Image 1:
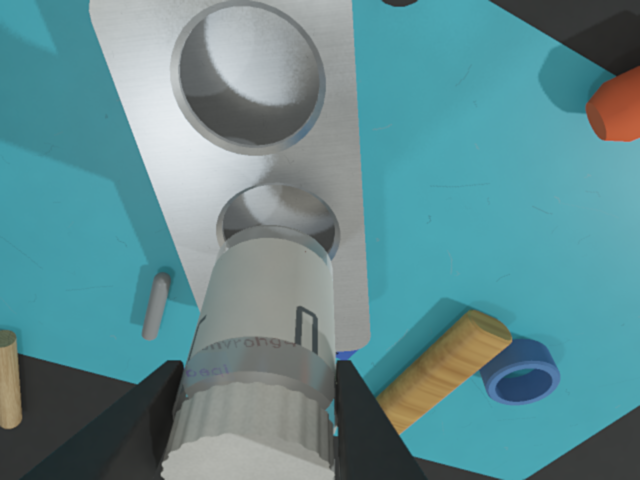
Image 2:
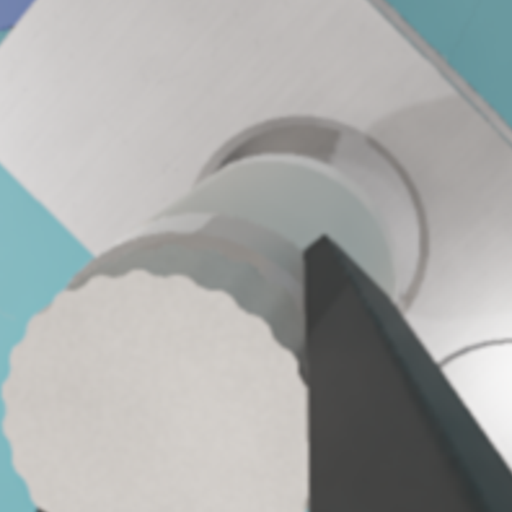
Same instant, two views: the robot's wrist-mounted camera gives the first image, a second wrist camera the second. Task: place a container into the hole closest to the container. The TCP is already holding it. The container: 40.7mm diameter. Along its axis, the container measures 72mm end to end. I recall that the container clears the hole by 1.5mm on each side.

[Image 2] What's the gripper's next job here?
It's lined up and straight, so guide it straight in.
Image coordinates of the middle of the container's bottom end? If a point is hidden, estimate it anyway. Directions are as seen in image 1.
(274, 268)
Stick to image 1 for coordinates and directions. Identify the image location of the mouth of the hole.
(278, 236)
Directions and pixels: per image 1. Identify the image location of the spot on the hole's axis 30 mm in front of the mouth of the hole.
(271, 290)
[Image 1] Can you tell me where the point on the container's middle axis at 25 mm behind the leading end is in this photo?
(267, 322)
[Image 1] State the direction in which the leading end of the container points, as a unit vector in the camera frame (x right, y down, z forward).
[0.00, -0.60, 0.80]
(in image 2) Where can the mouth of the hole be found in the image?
(304, 240)
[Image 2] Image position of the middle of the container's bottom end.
(284, 267)
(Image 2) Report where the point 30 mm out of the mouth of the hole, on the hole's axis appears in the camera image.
(270, 283)
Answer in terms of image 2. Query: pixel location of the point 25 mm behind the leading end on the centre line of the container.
(251, 310)
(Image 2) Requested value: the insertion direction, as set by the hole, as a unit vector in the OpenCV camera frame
[0.26, -0.36, 0.90]
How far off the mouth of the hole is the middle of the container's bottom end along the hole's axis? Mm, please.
19.2 mm
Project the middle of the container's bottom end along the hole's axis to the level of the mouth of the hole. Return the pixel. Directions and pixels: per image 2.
(304, 241)
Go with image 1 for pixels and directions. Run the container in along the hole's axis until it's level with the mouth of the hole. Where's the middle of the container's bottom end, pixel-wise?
(278, 236)
